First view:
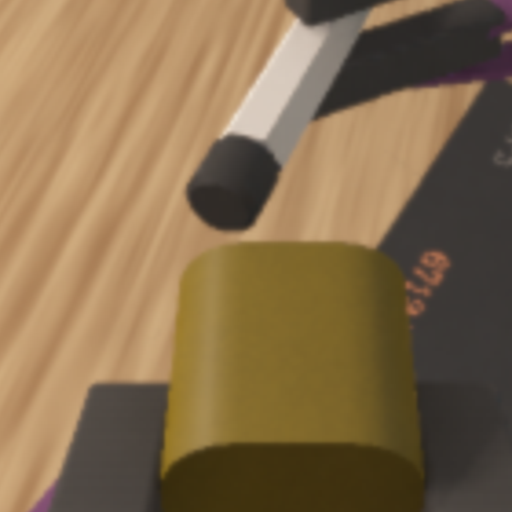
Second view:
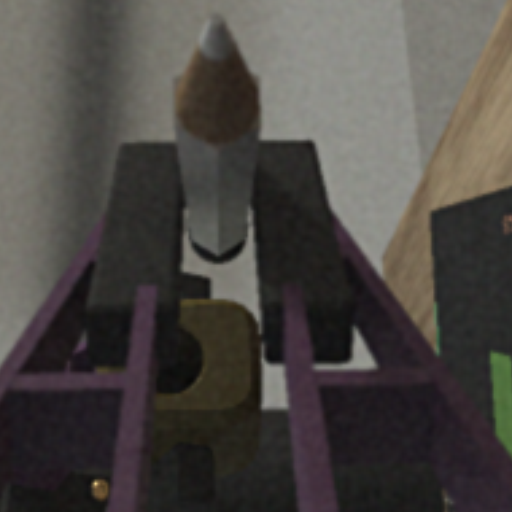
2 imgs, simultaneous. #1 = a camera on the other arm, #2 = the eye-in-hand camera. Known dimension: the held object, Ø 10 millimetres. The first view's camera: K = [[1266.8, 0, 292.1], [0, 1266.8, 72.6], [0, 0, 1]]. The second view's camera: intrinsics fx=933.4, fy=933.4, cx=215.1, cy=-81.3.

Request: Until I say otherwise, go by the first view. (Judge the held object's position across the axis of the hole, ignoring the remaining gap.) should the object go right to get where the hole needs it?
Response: yes
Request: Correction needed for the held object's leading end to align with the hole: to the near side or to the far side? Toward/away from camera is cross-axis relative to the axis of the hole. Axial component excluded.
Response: Near side
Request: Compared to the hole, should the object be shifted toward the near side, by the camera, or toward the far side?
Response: Toward the near side, 9 mm.
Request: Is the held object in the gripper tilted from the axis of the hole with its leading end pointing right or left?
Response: Left
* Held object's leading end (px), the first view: (218, 208)
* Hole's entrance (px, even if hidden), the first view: (297, 315)
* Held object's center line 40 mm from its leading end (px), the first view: (323, 32)
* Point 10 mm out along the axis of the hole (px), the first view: (296, 246)
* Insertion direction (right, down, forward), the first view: [0.00, 0.62, -0.79]
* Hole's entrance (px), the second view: (170, 358)
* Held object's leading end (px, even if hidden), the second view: (218, 234)
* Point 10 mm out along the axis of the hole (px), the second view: (167, 332)
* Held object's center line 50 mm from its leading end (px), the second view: (217, 162)
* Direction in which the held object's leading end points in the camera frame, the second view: [0.00, 0.47, 0.88]
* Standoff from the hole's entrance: 25 mm
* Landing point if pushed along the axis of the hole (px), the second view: (219, 304)
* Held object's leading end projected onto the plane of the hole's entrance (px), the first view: (208, 369)
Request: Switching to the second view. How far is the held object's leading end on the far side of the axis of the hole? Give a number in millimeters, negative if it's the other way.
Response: 9
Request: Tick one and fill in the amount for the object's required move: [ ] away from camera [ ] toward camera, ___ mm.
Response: Toward camera, 9 mm
